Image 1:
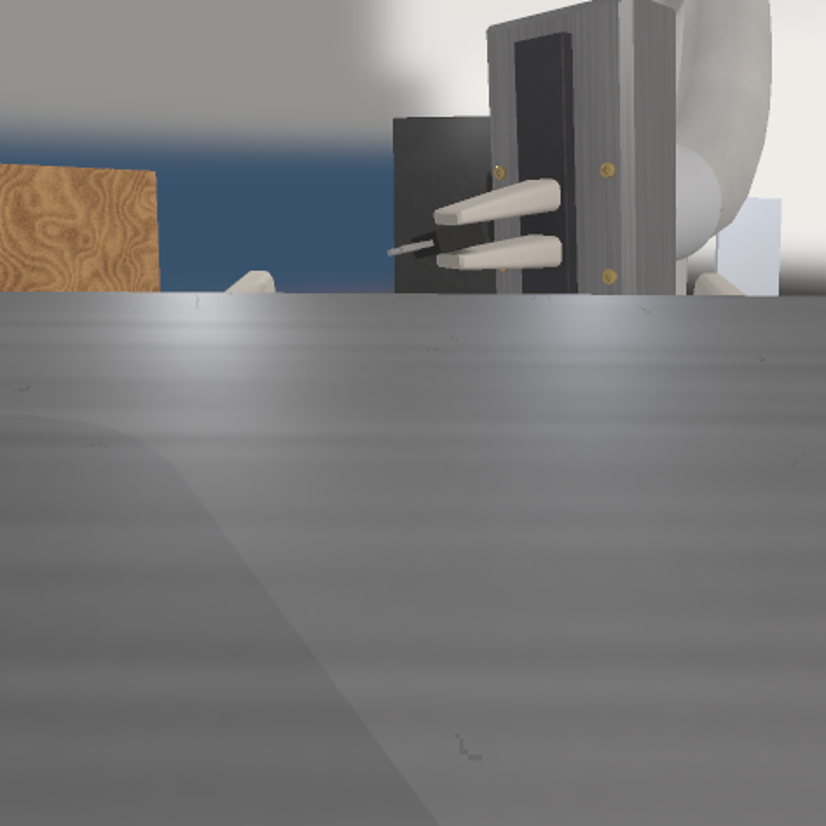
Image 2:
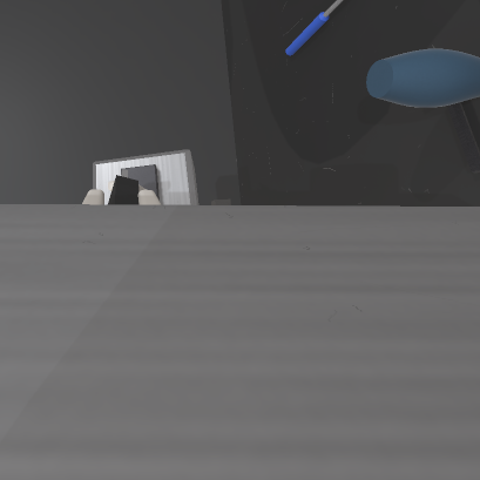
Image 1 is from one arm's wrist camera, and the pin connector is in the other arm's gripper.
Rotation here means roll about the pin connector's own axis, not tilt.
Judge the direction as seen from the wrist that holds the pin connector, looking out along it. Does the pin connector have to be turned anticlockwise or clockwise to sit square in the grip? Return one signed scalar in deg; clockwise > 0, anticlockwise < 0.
-15

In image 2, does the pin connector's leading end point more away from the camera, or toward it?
away

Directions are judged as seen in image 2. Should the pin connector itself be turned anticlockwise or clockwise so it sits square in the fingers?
anticlockwise

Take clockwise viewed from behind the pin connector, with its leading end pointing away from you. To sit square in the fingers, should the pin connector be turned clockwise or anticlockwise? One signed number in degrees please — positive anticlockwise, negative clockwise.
15

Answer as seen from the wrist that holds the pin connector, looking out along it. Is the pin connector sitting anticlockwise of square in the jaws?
no
